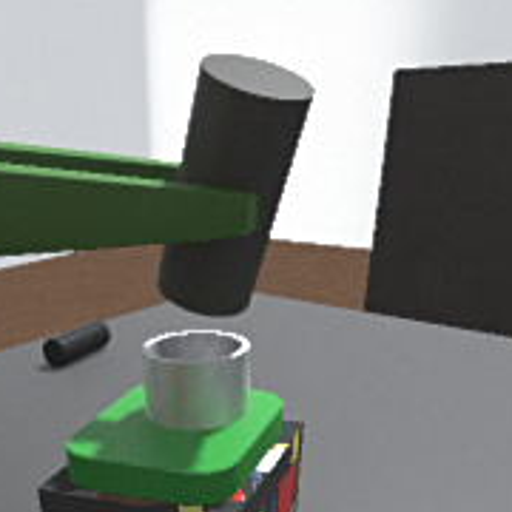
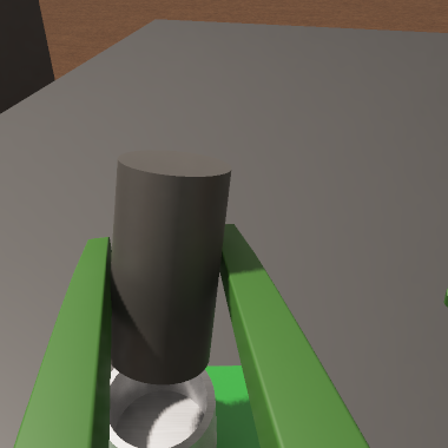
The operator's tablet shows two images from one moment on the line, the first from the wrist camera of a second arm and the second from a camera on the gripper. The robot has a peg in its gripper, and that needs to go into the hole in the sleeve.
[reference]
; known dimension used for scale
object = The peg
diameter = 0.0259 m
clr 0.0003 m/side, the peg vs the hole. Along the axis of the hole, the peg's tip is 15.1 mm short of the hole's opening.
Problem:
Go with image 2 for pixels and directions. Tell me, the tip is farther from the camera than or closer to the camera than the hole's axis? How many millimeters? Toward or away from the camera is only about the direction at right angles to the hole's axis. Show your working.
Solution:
Image 2: tip at (157, 350), hole at (156, 398)
Image 1: tip at (203, 290), hole at (195, 346)
Let g be the gap along the axis, d the offset away from image 2's camera, and s the offset to the right in image 2
s ≈ 2.0 mm
In image 2 it looks 10.6 mm out along the axis: 0.55 g + 0.83 d - 0.01 s = 10.6
In image 1 it looks 13.9 mm out along the axis: 0.96 g - 0.06 d - 0.27 s = 13.9
Solving: g = 15.2 mm, d = 2.7 mm
Answer: 2.7 mm farther
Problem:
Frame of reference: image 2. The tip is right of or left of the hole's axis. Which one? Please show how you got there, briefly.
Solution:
Tip at (157, 350), hole at (156, 398)
Gap along the axis ≈ 15.1 mm
Pushed straight in, it lands at (162, 387)
Its miss has a component of 7.7 px right
Scale that way ≈ 3.81 px/mm
Offset = 7.7 / 3.81 = 2.0 mm
Answer: Right
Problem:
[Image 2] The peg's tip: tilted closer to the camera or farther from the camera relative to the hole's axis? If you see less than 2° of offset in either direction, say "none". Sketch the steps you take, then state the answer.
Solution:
If it were straight, the peg would be seen about 38° from end-on
It's seen about 56° from end-on
Its top leans 56 - 38 = 18° farther from the camera, so its tip points closer to the camera
Answer: Closer
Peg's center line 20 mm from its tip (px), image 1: (223, 212)
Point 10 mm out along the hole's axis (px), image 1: (195, 308)
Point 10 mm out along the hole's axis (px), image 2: (152, 373)
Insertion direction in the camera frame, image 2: [0.07, 0.85, 0.52]
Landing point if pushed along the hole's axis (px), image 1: (203, 348)
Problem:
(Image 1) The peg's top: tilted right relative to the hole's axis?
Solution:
Yes
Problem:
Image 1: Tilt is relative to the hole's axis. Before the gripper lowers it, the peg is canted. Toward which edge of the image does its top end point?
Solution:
Right
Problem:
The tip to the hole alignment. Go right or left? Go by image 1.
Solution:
Left
